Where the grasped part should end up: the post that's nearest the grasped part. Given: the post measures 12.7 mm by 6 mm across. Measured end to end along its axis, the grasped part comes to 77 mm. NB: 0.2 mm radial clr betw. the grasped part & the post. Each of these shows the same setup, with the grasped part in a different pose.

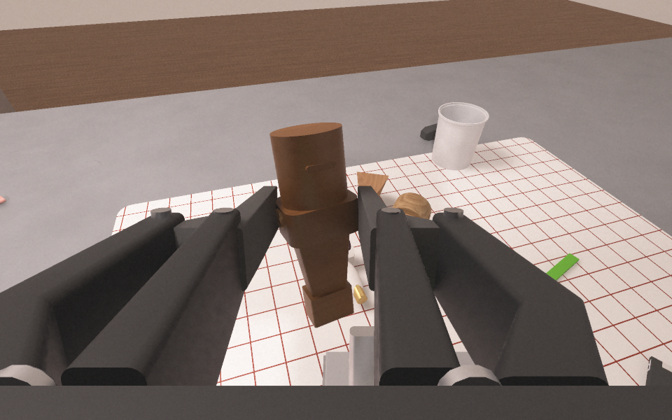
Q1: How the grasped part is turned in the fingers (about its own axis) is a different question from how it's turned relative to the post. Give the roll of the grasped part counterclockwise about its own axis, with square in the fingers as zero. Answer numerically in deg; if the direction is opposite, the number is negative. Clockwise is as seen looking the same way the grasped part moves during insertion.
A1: 24.9
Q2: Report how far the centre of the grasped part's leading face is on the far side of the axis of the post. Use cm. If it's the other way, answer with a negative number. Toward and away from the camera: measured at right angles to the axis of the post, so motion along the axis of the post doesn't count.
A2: 0.0
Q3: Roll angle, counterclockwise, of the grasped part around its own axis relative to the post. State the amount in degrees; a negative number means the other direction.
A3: 24.8
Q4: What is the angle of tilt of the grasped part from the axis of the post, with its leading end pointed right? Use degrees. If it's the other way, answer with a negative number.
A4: 5.4
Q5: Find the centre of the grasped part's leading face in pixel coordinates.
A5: [330, 313]
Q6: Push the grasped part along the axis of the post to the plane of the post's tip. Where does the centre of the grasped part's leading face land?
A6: [330, 329]
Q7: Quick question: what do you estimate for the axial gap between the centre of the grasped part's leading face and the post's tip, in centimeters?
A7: 0.9

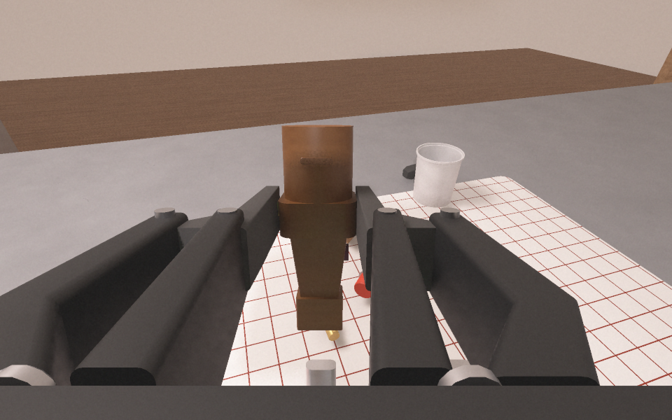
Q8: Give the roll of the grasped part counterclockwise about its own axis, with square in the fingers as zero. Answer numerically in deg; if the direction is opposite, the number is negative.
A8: 0.0
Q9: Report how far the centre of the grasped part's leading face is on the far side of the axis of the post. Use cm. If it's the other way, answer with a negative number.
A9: 0.0
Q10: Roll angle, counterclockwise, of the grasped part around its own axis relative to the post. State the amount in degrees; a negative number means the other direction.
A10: 0.0
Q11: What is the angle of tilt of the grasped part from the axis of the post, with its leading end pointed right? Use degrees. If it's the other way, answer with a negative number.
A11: 0.0
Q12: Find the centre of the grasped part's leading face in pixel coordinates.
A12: [320, 322]
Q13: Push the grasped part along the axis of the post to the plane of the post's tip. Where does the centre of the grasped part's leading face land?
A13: [321, 364]
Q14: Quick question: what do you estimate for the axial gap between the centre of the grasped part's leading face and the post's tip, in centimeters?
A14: 2.0

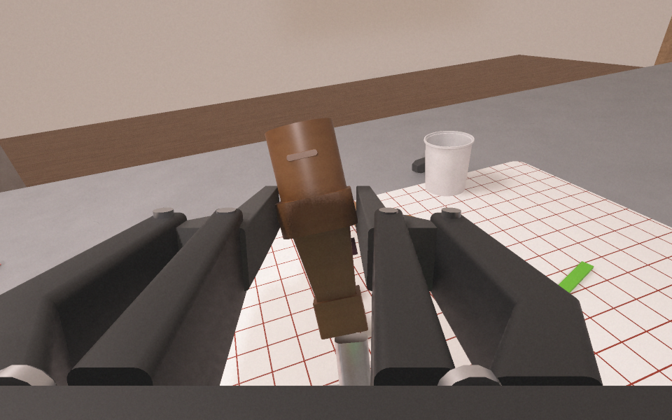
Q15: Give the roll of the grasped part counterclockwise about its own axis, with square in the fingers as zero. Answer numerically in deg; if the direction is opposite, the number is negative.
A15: -1.0
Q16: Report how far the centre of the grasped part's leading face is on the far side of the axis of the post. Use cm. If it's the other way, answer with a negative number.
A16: 0.1
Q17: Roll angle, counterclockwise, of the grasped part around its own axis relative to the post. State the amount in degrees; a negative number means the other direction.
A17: 0.0
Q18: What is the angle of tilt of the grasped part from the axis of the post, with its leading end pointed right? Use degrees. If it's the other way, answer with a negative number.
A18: 6.8
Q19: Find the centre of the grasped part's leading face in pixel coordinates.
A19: [344, 328]
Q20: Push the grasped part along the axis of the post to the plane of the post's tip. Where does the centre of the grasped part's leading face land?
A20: [345, 337]
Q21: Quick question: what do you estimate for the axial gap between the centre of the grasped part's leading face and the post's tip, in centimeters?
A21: 0.4

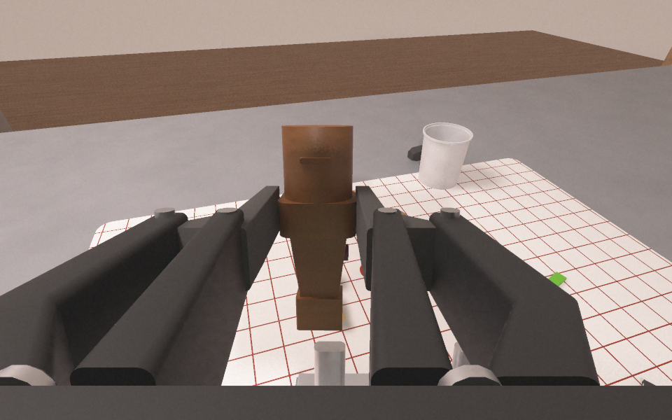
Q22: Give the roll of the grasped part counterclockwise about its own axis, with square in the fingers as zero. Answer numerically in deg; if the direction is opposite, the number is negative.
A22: -1.2
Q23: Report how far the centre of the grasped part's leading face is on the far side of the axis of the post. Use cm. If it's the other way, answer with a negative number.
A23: 0.3
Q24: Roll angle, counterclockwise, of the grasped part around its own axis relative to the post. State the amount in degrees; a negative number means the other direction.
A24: -1.2
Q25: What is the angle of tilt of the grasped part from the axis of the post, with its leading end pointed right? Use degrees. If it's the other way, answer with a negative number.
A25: 0.2
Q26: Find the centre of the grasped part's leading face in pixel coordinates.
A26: [320, 322]
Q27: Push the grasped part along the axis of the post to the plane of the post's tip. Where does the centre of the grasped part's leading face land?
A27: [320, 341]
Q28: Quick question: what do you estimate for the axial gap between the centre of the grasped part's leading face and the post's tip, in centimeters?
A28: 0.9

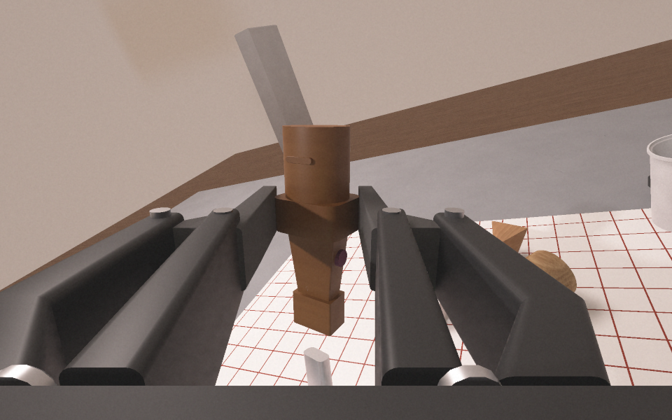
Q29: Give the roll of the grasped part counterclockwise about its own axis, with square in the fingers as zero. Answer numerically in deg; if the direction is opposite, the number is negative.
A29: -31.9
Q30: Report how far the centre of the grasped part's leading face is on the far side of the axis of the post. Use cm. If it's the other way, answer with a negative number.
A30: -0.5
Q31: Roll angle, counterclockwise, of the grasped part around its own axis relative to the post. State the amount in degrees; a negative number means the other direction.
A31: 12.9
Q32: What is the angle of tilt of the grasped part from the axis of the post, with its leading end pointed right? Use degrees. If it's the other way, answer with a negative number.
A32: -5.3
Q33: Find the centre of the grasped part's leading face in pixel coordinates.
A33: [319, 322]
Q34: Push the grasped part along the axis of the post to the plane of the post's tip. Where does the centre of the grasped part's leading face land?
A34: [323, 359]
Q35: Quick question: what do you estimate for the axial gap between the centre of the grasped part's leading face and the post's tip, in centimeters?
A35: 1.7

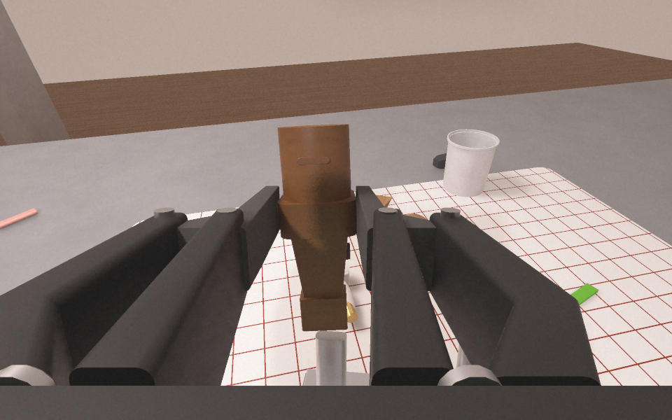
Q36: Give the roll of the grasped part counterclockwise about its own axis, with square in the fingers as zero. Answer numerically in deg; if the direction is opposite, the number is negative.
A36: 0.0
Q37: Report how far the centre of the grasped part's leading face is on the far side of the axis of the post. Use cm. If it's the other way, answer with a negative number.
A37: 0.0
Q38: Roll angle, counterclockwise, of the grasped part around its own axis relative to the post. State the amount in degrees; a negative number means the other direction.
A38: 5.7
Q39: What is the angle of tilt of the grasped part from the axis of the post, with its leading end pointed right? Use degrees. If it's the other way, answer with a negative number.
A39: 2.6
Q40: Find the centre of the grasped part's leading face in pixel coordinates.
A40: [325, 322]
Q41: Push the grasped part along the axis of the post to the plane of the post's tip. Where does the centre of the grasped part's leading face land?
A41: [325, 335]
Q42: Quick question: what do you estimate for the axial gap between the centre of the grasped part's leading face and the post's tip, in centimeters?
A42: 0.6

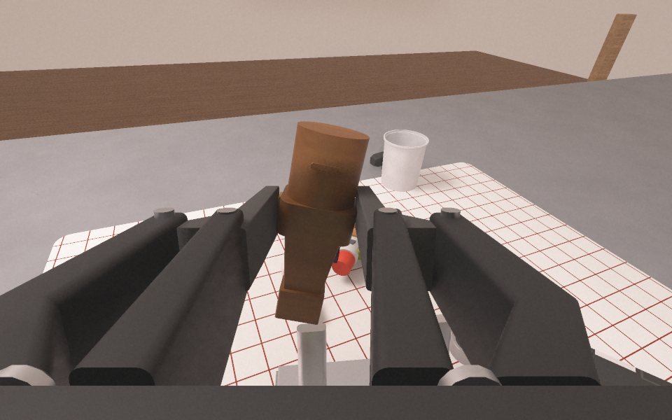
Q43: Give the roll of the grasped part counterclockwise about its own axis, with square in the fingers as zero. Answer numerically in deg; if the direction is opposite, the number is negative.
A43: -0.7
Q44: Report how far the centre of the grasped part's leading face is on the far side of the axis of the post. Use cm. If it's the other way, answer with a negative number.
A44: -0.1
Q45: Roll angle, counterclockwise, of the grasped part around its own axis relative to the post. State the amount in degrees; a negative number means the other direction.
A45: -6.7
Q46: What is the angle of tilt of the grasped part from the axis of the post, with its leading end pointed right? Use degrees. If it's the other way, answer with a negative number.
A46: -10.7
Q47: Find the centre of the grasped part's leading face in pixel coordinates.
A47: [297, 312]
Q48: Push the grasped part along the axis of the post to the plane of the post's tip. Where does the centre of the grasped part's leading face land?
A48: [298, 330]
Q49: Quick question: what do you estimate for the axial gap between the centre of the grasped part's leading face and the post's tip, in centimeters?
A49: 0.8

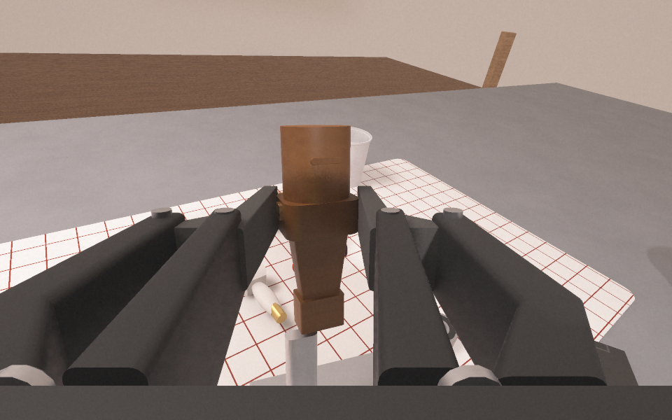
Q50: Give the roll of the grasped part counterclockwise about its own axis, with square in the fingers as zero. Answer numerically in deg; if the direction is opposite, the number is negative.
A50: 21.7
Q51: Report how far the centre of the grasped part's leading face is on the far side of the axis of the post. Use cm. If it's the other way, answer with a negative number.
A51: 0.4
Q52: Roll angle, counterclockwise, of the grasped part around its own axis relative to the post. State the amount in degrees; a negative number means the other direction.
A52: 1.7
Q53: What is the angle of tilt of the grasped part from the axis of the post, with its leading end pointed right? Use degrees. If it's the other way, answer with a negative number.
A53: 0.9
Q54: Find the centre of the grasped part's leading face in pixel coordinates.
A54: [318, 322]
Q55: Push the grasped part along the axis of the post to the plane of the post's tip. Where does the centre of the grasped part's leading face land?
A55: [318, 326]
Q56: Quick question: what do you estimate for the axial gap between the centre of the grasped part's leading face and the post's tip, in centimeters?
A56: 0.2
